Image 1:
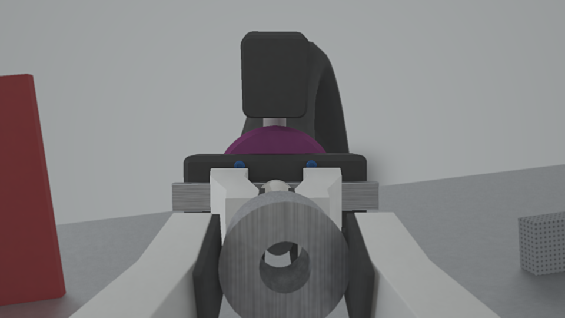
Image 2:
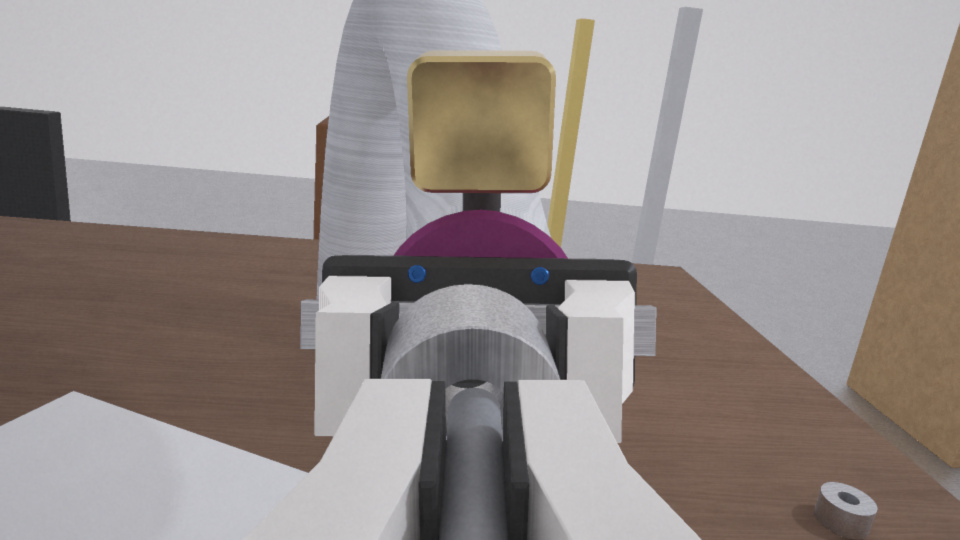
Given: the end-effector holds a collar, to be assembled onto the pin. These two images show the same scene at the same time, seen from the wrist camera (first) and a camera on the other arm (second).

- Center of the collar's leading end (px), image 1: [279, 245]
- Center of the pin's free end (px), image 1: [278, 240]
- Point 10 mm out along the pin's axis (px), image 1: [278, 252]
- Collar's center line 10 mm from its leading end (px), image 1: [282, 257]
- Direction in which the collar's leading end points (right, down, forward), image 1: [-0.07, -0.05, 1.00]
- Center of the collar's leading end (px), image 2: [471, 412]
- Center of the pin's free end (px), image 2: [474, 410]
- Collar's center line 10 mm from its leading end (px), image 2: [468, 379]
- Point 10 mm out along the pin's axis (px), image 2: [474, 377]
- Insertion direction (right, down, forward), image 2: [0.00, 0.34, -0.94]
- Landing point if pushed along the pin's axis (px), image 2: [471, 415]
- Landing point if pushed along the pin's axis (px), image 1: [279, 244]
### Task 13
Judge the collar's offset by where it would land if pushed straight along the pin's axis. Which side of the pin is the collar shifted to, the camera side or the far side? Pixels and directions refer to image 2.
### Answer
The far side, 0.9 mm.
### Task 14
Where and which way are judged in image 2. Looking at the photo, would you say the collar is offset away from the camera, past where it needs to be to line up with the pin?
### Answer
Yes
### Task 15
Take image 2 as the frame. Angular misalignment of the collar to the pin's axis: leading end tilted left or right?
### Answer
Right
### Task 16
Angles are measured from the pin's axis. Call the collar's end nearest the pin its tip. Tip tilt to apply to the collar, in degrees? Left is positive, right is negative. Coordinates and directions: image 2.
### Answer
+3.1°
